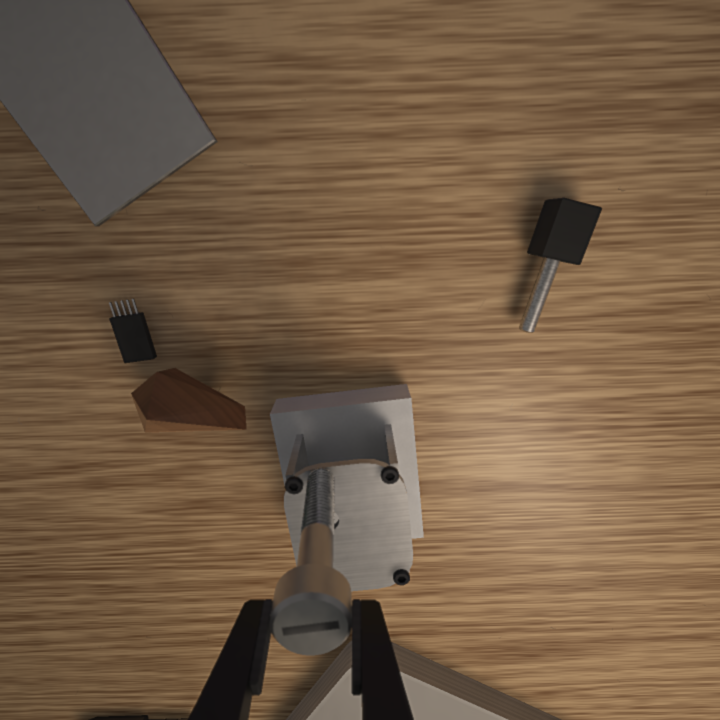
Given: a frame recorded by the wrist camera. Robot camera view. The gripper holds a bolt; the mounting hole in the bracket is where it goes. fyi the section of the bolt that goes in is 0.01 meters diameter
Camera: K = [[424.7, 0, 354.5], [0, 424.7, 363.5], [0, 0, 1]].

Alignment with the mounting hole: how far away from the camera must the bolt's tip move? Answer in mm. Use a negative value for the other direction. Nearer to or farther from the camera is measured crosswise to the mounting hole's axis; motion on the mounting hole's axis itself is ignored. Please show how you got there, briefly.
Leading end at (321, 479), mounting hole at (325, 520)
Gap along the axis ≈ 1.4 mm
Pushed straight in, it lands at (321, 477)
Its miss has a component of 42.7 px nearer to the camera
Scale that way ≈ 2.29 px/mm
Offset = 42.7 / 2.29 = 18.6 mm
So: 18.6

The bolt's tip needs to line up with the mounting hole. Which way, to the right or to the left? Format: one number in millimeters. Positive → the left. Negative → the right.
-3.4

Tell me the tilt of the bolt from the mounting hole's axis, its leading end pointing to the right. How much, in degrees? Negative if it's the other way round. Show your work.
Leading end at (321, 479)
50 mm back along its center line: (313, 595)
If it were straight, that would be at (305, 596)
The difference has a component of 7.2 px to the right
At about 4.05 px/mm, that's 7.2 / 4.05 = 1.8 mm
Its back end leans asin(1.8 / 50) = 2° that way, so its leading end points to the left
So: -2
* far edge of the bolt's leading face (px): (319, 490)
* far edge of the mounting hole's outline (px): (324, 531)
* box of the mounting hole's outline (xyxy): [312, 509, 339, 531]
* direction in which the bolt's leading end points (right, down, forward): [-0.04, -0.32, 0.95]
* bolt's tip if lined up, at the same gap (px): (325, 523)
